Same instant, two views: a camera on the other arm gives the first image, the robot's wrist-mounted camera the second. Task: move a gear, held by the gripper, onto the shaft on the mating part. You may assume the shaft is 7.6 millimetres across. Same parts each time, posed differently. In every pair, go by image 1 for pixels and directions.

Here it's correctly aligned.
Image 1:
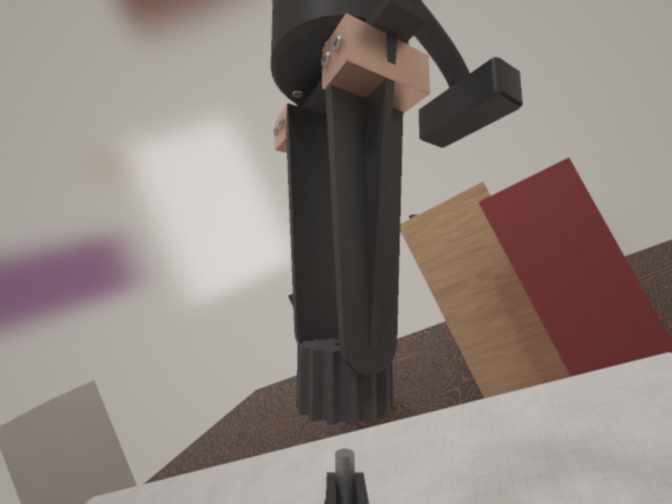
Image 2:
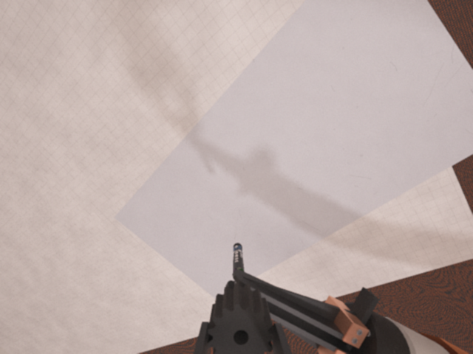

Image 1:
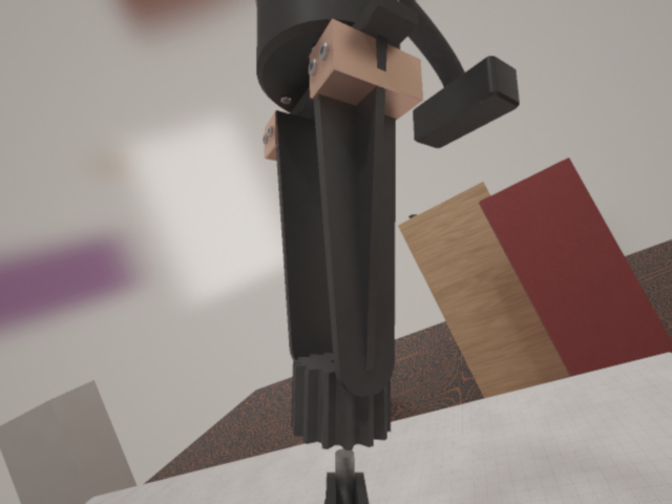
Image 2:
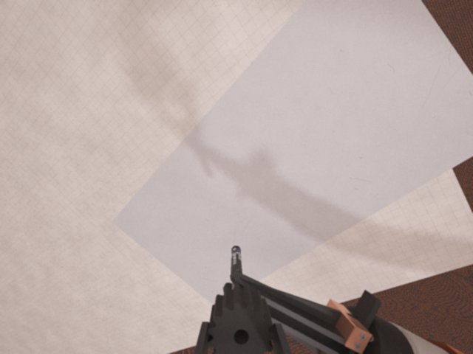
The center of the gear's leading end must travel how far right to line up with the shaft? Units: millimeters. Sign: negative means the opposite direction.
1.5

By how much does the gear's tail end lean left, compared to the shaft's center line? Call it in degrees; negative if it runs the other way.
-1

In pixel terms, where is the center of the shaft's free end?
[344, 453]

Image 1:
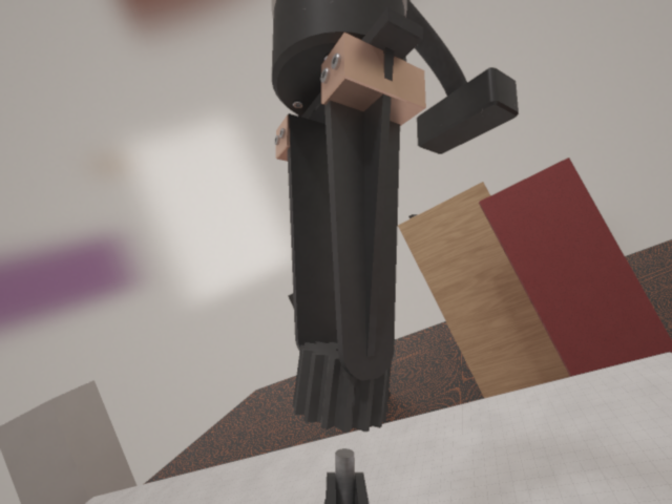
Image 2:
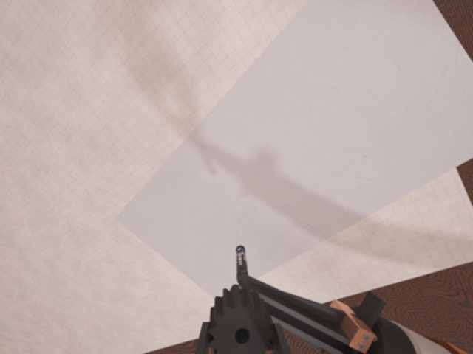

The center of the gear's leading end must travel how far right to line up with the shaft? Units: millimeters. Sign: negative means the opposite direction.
2.3

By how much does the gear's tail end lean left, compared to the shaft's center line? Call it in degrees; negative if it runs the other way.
-7

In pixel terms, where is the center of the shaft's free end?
[344, 453]
